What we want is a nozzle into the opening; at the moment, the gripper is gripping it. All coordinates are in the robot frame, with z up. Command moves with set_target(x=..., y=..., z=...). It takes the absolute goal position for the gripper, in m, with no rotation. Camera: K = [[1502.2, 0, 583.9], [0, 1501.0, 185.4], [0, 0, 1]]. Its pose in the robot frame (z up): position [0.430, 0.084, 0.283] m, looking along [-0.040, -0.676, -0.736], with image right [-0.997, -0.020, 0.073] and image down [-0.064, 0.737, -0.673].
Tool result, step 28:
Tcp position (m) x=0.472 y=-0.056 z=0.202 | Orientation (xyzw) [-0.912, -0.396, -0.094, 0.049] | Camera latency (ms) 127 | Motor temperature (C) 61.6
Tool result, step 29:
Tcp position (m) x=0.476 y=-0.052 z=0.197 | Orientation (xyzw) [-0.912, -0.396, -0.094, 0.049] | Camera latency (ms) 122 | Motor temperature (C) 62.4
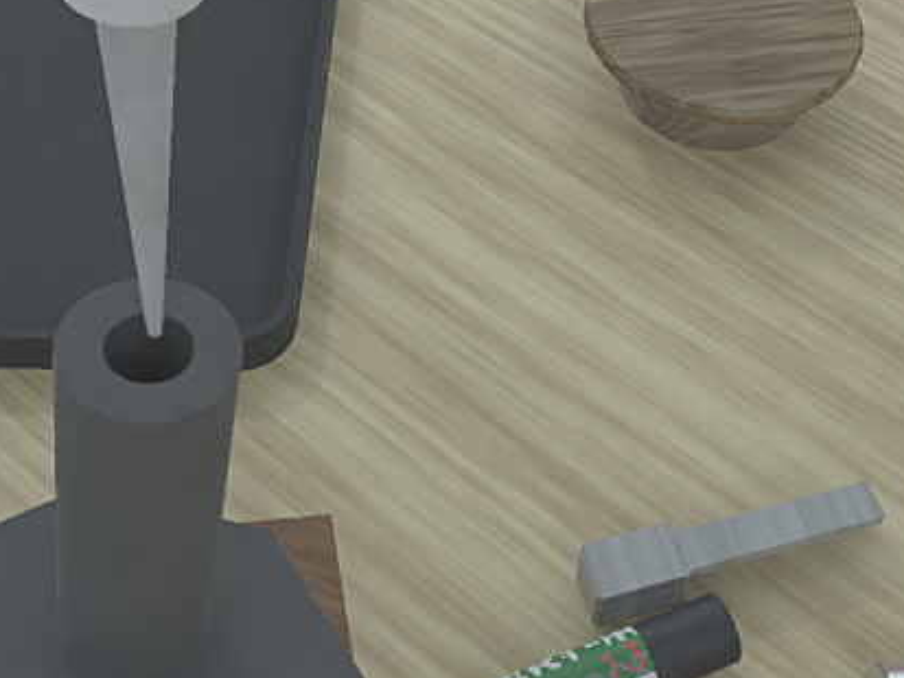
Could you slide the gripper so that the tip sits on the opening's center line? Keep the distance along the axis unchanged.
set_target(x=0.477, y=-0.054, z=0.197)

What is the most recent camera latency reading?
122 ms

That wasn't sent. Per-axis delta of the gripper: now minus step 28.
x=0.004 y=0.004 z=-0.005
